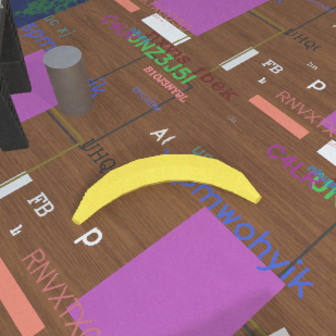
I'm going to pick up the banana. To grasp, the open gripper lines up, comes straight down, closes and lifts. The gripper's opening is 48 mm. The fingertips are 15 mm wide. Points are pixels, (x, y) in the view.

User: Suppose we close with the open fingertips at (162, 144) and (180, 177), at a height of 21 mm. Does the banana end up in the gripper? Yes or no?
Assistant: No
